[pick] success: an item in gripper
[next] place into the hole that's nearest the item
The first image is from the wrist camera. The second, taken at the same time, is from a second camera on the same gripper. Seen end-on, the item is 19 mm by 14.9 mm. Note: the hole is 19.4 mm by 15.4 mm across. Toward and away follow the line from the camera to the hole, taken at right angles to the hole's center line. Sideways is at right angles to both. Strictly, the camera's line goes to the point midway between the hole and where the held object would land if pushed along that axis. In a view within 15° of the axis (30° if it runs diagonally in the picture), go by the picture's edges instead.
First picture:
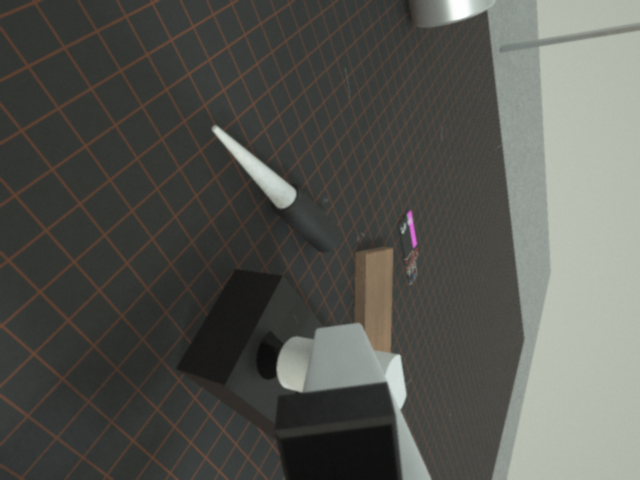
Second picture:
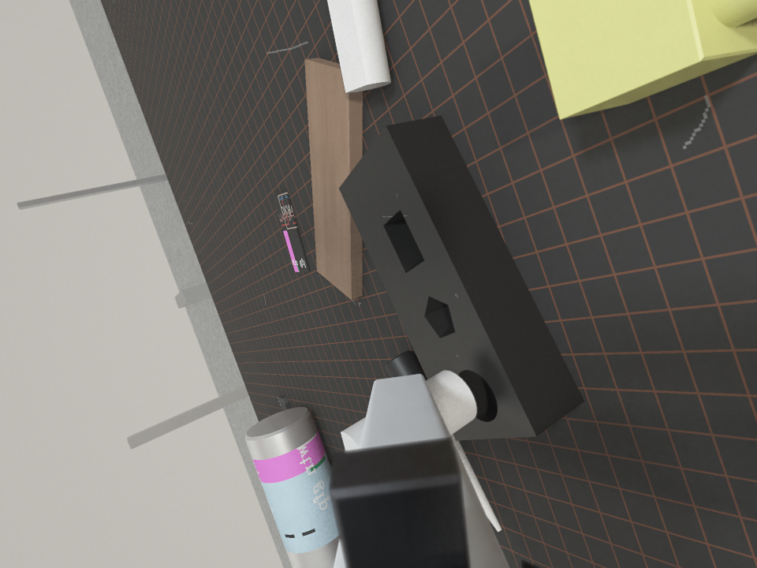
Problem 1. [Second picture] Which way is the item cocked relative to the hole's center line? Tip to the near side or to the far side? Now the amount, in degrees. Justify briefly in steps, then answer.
Tip at (456, 395)
10 mm back along its center line: (434, 409)
If it were straight, that would be at (434, 408)
The difference has a component of 0.5 px to the far side
At about 1.51 px/mm, that's 0.5 / 1.51 = 0.3 mm
Its rear end leans asin(0.3 / 10) = 2° that way, so its tip points to the near side
=> near side, 2°

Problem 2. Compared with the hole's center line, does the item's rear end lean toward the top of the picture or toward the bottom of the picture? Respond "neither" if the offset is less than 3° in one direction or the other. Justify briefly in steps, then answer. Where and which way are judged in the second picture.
Tip at (456, 395)
10 mm back along its center line: (434, 409)
If it were straight, that would be at (434, 408)
The difference has a component of 1.1 px toward the bottom of the picture
At about 3.14 px/mm, that's 1.1 / 3.14 = 0.4 mm
Its rear end leans asin(0.4 / 10) = 2° that way, so its tip points toward the top of the picture
=> neither

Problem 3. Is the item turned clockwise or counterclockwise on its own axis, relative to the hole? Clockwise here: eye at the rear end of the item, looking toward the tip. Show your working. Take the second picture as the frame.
Across its tip, its midline runs from (452, 372) to (459, 418)
Matched to the hole, that would run from (443, 370) to (469, 421)
So it's rolled about 30° clockwise
=> clockwise
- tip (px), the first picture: (293, 362)
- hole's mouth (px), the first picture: (273, 353)
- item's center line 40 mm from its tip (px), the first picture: (391, 383)
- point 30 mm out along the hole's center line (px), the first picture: (341, 371)
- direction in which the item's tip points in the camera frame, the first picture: [-0.82, -0.02, 0.57]
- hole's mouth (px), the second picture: (476, 395)
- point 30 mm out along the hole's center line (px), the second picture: (409, 436)
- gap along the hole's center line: 7.6 mm
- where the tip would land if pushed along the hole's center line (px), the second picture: (471, 386)
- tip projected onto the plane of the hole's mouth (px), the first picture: (277, 358)

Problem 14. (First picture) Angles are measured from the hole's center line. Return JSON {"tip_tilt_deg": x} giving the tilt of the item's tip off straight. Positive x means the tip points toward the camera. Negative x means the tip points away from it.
{"tip_tilt_deg": -2}

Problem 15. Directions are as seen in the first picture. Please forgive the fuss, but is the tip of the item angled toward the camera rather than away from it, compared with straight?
No
